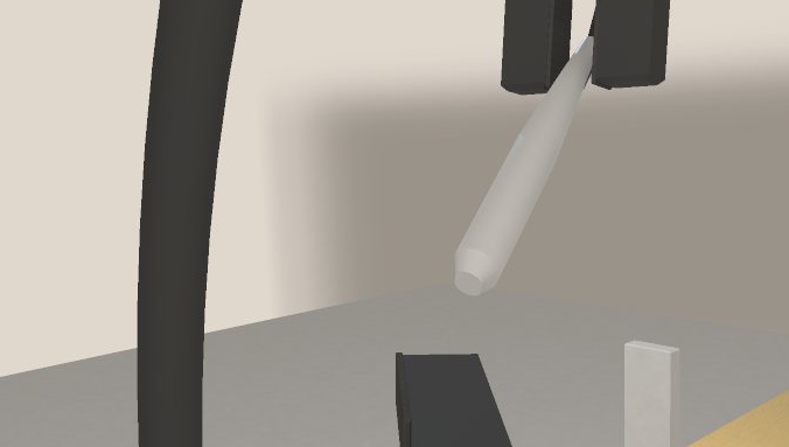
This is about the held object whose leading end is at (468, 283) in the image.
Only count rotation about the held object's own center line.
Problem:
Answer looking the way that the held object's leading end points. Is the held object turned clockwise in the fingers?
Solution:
No

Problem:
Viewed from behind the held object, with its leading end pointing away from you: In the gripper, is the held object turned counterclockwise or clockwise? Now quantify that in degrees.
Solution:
Counterclockwise, 28.5°

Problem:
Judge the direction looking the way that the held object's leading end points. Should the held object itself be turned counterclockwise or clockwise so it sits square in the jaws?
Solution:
Clockwise

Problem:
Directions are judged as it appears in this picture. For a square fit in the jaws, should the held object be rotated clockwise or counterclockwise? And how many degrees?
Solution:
Counterclockwise, 28.5°
